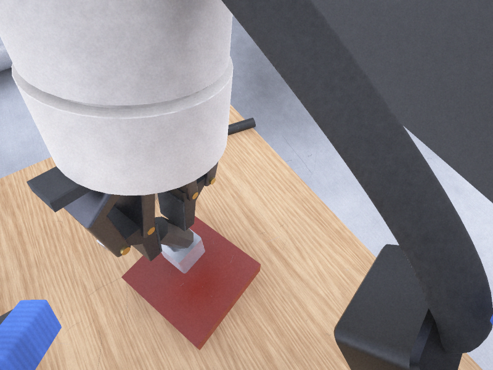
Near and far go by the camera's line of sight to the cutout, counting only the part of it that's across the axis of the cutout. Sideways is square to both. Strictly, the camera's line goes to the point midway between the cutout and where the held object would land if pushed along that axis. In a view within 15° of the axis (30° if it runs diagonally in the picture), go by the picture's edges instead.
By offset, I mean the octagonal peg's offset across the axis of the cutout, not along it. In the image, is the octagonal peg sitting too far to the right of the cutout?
Yes
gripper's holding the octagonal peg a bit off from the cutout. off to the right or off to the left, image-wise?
to the right
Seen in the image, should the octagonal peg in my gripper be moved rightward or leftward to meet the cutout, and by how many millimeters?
Leftward, 4.1 mm
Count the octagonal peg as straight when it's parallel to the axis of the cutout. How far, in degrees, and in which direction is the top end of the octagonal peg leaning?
18.6° to the left
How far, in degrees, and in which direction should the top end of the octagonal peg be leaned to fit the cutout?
18.6° to the right
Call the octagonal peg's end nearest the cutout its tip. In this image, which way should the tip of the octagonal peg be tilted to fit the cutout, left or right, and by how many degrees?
Left, 18.6 degrees
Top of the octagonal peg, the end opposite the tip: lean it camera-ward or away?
Away
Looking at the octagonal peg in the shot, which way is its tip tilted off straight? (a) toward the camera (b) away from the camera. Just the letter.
b
